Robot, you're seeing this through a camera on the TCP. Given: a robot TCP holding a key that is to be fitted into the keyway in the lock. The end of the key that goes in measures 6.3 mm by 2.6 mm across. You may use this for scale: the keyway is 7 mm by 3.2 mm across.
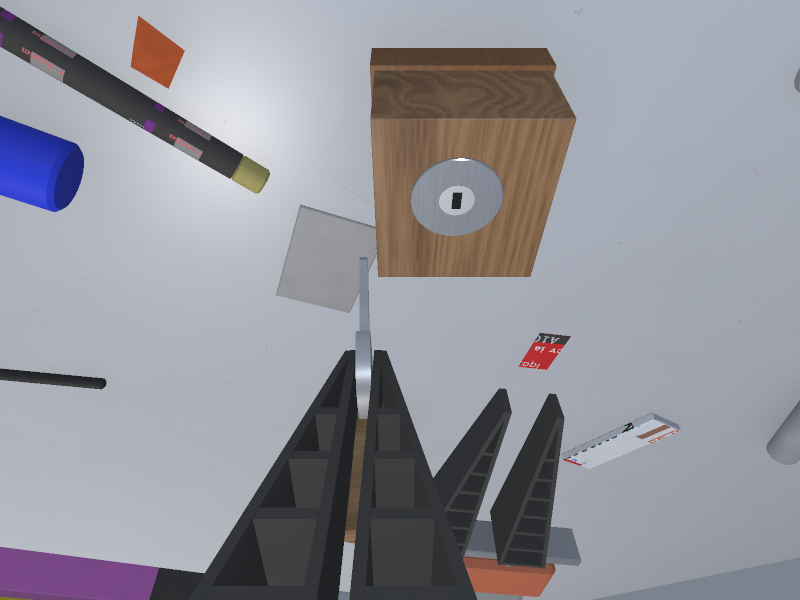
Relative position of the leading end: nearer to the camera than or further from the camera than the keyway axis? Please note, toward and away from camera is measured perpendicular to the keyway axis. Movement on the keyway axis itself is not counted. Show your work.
Leading end at (363, 259), keyway at (456, 200)
Gap along the axis ≈ 22.7 mm
Pushed straight in, it lands at (367, 215)
Its miss has a component of 11.5 px further from the camera
Scale that way ≈ 2.35 px/mm
Offset = 11.5 / 2.35 = 4.9 mm
Answer: Further
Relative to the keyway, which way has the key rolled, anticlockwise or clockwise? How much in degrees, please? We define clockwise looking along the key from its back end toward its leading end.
0°
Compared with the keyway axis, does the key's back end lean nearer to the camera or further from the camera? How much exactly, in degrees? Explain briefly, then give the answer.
If it were straight, the key would be seen about 43° from end-on
It's seen about 42° from end-on
Its back end leans 43 - 42 = 1° nearer to the camera, so its leading end points further from the camera
Answer: Nearer, 1°
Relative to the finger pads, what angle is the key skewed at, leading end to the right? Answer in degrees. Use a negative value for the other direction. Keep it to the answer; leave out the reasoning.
-4
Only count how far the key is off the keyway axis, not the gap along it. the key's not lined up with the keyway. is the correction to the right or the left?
to the right
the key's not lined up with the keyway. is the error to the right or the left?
to the left
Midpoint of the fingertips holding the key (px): (366, 371)
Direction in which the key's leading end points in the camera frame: [-0.06, -0.73, 0.68]
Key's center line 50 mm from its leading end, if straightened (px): (353, 396)
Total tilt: 4°
